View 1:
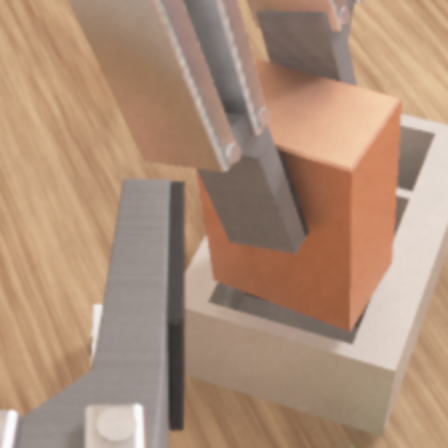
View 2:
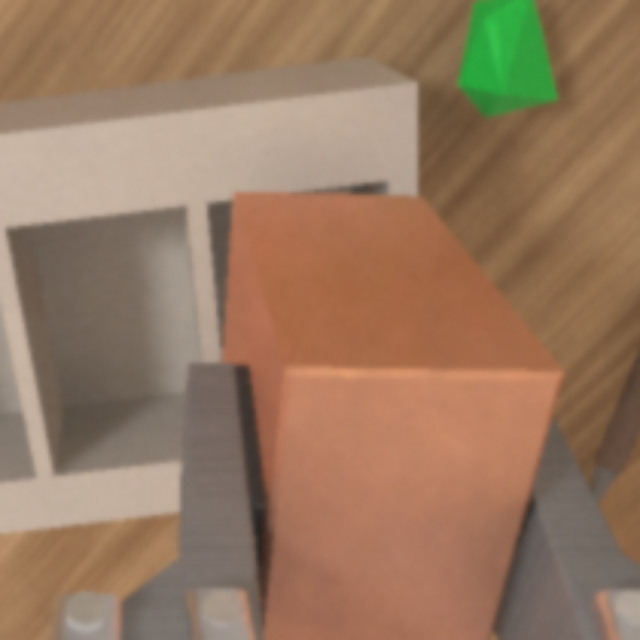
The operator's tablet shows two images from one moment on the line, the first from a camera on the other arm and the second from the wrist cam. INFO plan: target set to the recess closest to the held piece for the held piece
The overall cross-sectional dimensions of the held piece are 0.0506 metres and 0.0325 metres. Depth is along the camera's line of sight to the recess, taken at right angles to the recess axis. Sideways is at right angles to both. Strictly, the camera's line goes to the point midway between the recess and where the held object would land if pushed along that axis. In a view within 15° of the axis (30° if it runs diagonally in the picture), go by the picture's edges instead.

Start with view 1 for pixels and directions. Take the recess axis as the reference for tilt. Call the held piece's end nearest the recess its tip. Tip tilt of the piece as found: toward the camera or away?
As found, the tip is tilted 2° toward the camera.

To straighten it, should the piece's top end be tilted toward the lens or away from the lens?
Toward the lens, 2 degrees.

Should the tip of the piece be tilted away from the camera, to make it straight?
Yes

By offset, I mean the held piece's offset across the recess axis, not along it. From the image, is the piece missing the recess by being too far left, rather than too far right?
No

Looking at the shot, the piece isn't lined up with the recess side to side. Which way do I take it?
Left

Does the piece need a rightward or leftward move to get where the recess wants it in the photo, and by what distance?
Leftward, 2.3 mm

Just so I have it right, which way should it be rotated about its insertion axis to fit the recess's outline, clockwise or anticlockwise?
Anticlockwise

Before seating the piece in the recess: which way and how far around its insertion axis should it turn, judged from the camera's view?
counterclockwise 8°

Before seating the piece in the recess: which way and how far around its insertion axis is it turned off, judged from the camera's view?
clockwise 8°

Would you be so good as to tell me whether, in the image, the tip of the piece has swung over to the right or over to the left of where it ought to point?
It has swung 3° over to the right.
